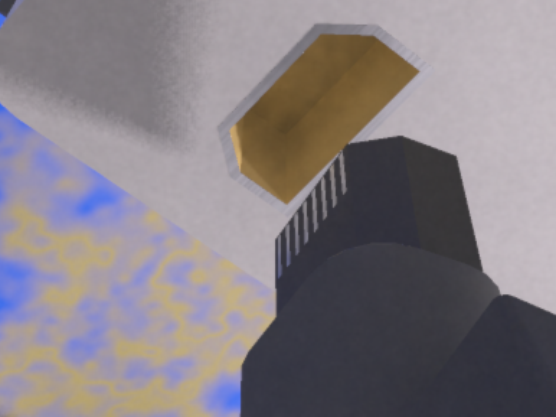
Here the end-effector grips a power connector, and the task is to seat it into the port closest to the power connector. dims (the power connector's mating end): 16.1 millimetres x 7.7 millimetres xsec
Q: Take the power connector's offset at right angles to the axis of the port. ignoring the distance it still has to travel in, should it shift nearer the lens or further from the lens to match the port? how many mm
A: nearer the lens, 3 mm
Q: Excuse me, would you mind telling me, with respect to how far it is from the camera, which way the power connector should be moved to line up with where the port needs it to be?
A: Nearer the camera
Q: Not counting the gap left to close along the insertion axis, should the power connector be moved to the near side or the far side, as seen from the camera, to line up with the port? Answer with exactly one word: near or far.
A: near
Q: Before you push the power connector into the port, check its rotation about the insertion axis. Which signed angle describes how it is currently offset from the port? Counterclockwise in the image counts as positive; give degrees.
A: +13°
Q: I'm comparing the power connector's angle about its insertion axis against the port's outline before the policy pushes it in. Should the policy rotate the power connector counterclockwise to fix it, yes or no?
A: No.
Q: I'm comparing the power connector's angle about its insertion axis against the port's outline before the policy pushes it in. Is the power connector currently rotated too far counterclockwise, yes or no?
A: Yes.
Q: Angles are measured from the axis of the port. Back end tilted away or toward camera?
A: away
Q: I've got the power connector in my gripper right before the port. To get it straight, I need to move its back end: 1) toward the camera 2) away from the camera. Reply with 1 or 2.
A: 1
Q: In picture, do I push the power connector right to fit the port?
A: No
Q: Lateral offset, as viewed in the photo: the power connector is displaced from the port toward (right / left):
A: Right
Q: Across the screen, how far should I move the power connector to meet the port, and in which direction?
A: 3 mm to the left
